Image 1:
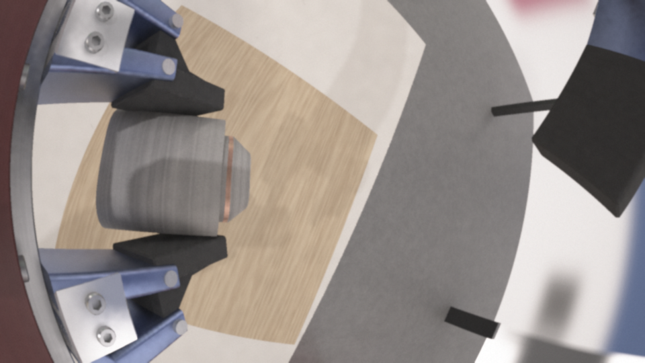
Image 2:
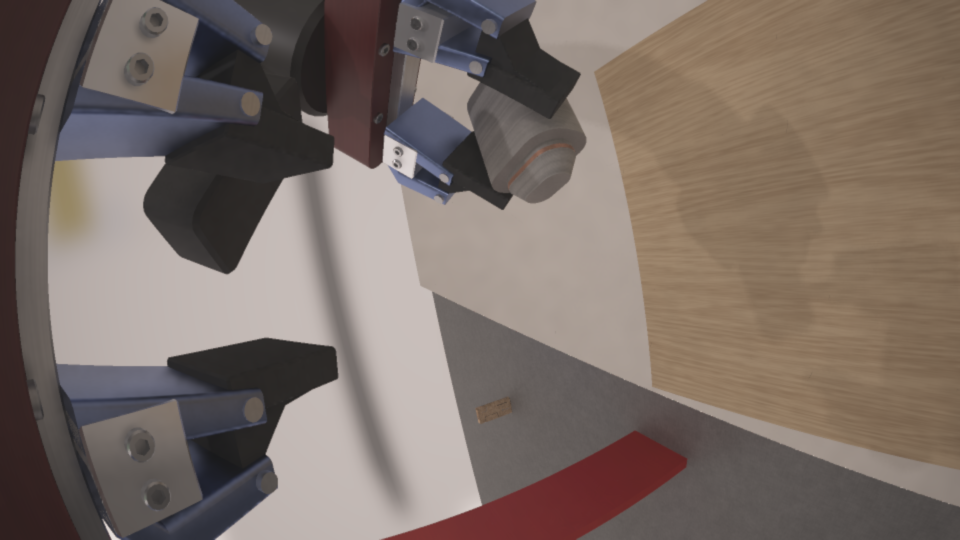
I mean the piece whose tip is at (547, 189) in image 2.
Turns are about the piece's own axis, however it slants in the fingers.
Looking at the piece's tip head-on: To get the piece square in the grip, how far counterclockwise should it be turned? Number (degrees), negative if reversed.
11
